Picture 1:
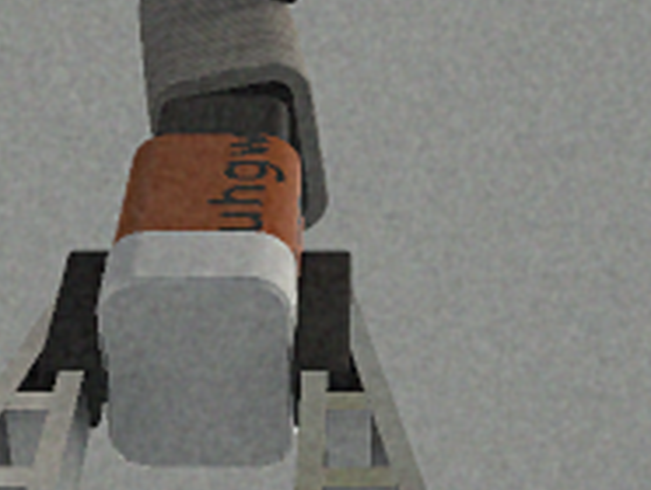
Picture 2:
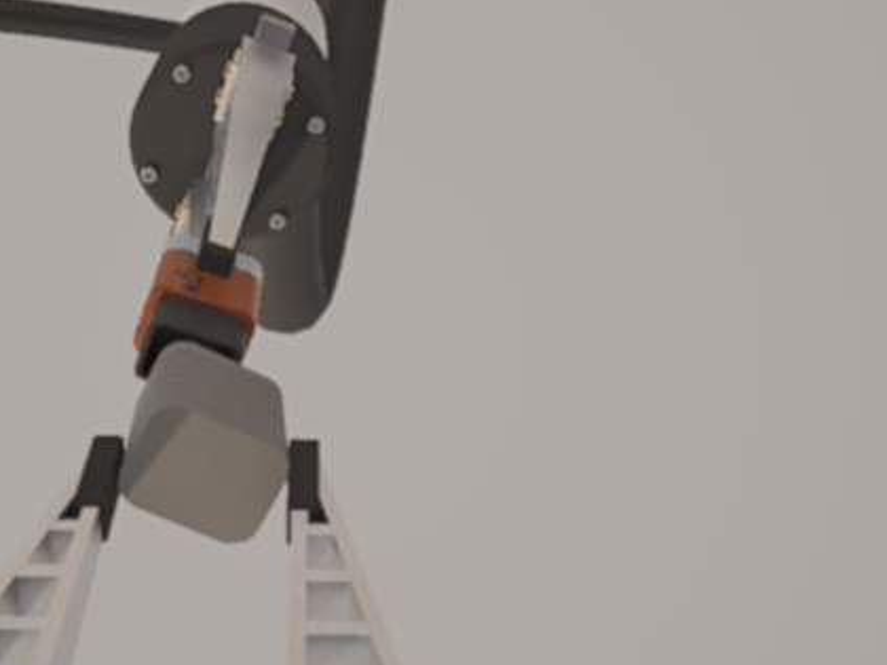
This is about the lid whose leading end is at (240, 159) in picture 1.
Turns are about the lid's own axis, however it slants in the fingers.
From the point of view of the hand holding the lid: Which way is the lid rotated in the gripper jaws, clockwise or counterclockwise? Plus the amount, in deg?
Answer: Clockwise, 27°

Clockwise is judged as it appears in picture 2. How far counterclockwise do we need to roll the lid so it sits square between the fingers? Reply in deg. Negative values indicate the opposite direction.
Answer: 27

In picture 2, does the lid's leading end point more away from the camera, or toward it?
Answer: Away

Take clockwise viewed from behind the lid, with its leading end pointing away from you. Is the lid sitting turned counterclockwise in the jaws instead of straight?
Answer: No

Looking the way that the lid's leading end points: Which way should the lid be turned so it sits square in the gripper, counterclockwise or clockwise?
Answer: Counterclockwise
